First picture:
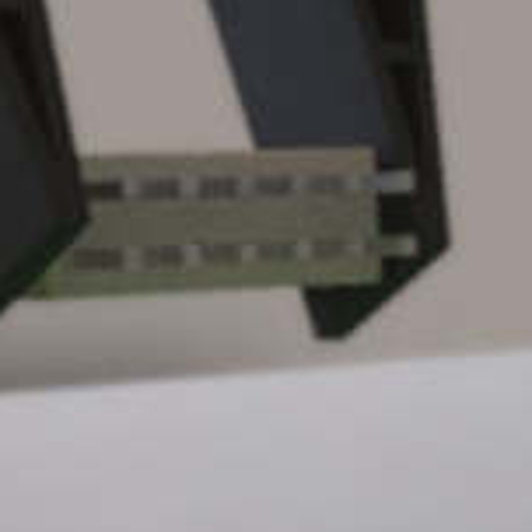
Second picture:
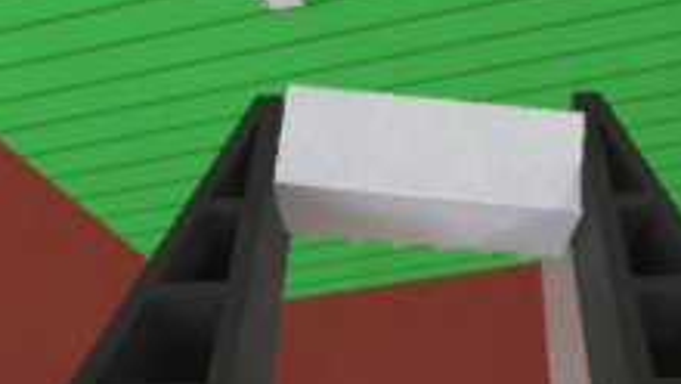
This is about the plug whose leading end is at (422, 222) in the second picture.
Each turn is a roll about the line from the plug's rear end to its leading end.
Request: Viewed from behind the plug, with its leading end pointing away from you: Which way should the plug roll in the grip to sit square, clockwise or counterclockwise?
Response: counterclockwise
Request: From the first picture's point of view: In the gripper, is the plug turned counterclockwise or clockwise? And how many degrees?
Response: 5° counterclockwise
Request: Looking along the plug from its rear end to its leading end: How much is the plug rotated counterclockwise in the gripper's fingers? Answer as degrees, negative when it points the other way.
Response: -5
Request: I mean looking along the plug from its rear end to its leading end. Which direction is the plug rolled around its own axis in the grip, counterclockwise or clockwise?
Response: clockwise
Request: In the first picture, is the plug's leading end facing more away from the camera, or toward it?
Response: toward
